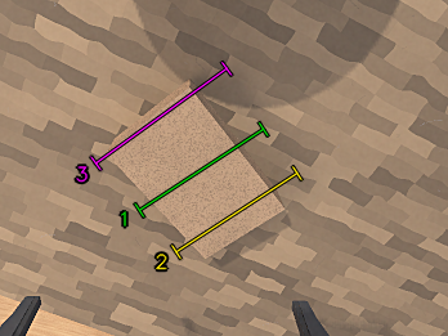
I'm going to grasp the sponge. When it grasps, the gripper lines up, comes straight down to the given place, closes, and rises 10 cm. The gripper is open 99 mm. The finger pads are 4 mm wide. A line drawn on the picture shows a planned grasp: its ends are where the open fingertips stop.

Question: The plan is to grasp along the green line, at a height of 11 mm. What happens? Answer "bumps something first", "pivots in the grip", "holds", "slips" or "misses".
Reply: holds
